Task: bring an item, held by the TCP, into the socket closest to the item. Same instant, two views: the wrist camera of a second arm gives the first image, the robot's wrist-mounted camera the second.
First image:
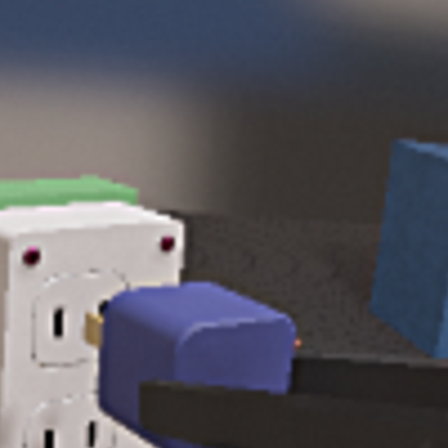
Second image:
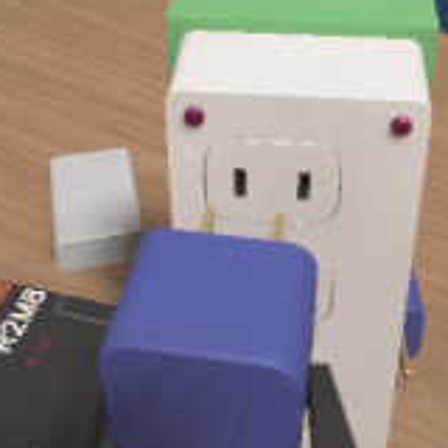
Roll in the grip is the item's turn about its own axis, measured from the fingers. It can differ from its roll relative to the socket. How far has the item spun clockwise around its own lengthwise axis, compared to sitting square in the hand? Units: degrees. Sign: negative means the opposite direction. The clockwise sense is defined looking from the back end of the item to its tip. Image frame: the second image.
0
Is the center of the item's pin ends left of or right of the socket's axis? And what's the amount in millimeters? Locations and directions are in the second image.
Left, 4.4 mm
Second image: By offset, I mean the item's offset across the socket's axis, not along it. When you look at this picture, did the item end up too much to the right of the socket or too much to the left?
left
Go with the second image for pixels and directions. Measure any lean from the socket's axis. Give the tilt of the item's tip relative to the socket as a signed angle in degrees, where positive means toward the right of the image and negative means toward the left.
+5°
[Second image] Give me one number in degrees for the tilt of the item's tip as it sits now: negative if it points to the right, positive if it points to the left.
-5°
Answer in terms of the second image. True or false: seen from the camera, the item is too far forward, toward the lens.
True
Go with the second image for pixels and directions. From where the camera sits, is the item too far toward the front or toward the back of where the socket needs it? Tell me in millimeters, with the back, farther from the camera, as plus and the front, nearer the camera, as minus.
-4.1 mm
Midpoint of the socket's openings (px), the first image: [80, 319]
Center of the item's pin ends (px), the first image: [110, 322]
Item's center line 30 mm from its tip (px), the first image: [197, 368]
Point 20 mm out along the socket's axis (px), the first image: [136, 345]
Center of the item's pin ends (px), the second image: [245, 221]
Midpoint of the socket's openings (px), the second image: [271, 184]
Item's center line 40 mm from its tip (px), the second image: [201, 408]
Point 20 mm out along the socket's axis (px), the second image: [266, 256]
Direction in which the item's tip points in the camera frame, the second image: [0.16, -0.53, 0.83]
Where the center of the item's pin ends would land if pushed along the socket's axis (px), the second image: [251, 166]
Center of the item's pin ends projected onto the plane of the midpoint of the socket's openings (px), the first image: [67, 303]
